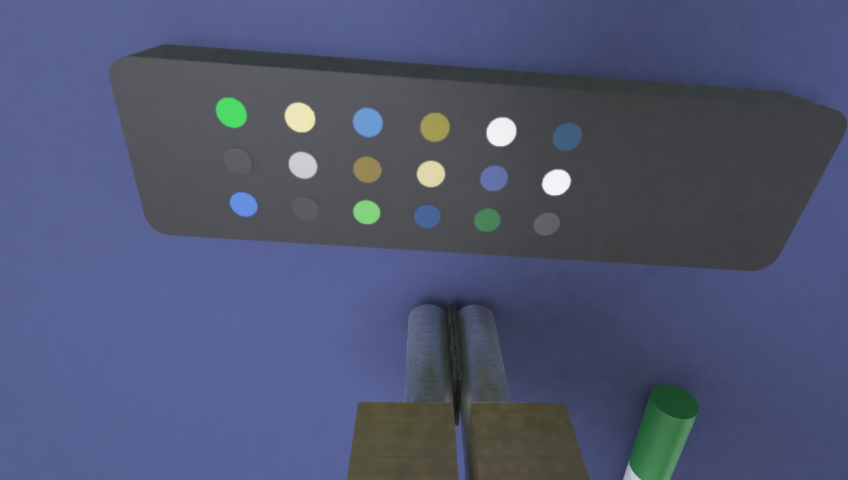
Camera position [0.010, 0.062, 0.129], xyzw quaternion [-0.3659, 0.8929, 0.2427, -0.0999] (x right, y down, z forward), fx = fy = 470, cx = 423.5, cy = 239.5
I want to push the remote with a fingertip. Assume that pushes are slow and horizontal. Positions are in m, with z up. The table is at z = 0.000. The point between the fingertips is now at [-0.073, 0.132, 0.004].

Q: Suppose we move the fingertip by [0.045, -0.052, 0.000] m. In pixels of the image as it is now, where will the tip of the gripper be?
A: [476, 132]

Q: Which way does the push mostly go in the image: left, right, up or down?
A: up

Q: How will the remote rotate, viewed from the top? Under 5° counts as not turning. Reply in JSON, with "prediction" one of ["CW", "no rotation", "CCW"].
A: {"prediction": "no rotation"}

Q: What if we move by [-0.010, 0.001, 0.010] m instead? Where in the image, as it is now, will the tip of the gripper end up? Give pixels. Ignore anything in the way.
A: [471, 365]

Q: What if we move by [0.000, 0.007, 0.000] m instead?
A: [435, 337]

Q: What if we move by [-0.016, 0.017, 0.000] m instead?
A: [446, 375]

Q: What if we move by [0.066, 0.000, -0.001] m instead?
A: [295, 204]
